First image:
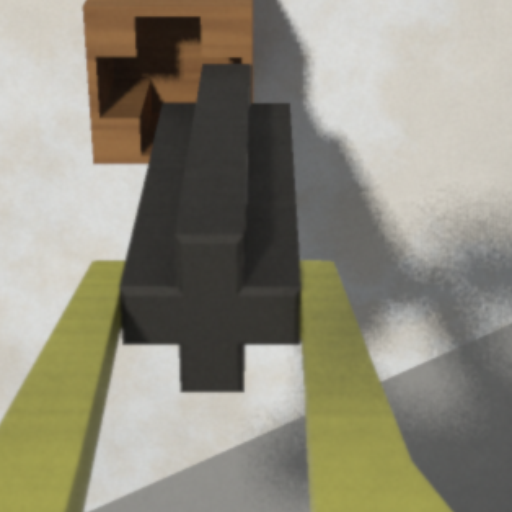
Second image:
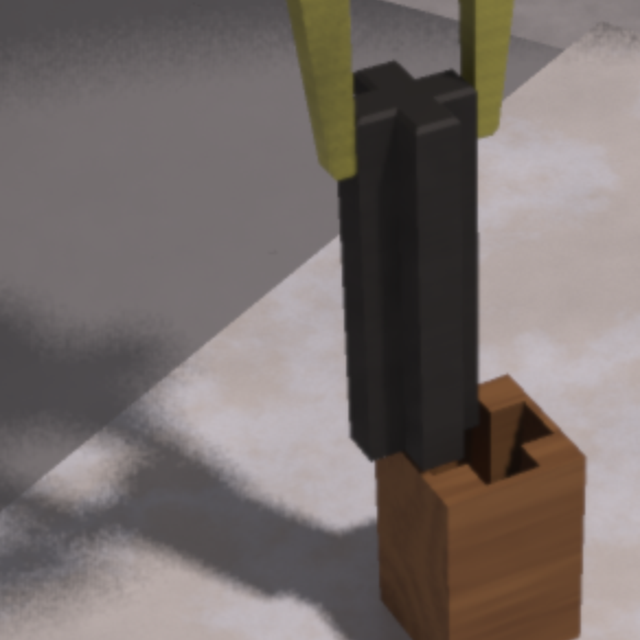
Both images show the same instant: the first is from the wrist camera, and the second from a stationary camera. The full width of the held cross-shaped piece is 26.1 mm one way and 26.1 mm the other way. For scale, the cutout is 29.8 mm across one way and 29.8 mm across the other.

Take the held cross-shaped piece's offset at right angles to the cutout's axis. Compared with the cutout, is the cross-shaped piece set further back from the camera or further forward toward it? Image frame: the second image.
Further back

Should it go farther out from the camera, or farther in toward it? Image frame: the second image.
Farther in toward the camera, 1 mm.

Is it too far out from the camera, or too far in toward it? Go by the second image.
Too far out from the camera, 1 mm.

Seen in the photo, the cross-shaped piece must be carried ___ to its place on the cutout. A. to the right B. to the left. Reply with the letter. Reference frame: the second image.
A

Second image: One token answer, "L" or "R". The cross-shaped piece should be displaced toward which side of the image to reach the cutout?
R
